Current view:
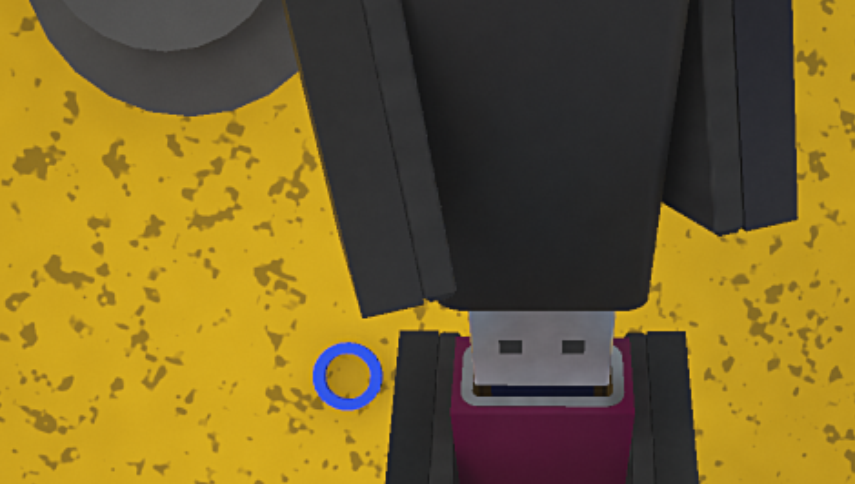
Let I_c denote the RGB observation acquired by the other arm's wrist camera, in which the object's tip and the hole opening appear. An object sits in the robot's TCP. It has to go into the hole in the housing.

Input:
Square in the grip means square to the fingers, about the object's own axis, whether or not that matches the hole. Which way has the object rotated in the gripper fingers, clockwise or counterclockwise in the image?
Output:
Clockwise
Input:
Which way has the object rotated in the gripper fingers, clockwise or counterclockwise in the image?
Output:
Clockwise
